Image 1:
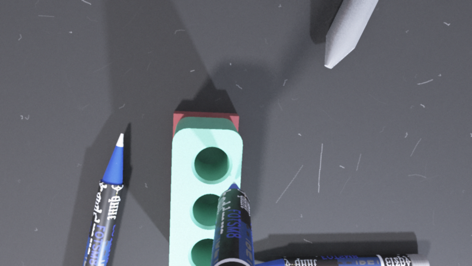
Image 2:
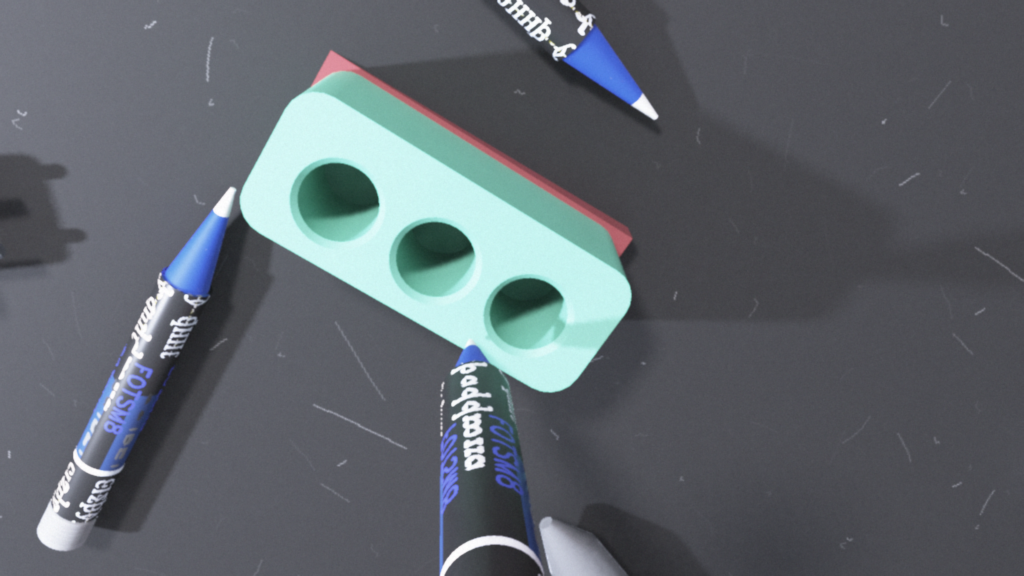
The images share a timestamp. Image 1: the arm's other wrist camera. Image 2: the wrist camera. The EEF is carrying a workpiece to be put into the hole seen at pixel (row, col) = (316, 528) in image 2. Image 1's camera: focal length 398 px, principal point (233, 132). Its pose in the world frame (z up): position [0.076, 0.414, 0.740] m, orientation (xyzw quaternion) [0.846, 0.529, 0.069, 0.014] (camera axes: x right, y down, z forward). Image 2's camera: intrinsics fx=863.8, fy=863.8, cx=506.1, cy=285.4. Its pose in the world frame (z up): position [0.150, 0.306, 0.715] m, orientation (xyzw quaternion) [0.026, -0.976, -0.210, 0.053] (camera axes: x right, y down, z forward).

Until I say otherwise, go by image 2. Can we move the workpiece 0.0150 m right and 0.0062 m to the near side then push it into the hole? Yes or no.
No. Tilt the workpiece's tail end 4° left and 5° to the far side, pivoting on its leading end. Then make that move, and push it straight in.
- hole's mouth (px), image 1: (212, 164)
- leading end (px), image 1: (234, 182)
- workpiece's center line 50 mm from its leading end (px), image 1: (233, 216)
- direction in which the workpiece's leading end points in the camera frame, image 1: [0.01, -0.18, 0.98]
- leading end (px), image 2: (471, 341)
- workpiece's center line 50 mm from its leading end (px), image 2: (478, 426)
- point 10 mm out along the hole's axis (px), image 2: (529, 332)
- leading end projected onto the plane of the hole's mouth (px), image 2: (471, 337)
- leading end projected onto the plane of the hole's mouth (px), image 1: (233, 181)
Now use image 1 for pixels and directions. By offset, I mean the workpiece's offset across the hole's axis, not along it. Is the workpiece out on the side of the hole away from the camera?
Yes
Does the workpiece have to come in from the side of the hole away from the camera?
Yes
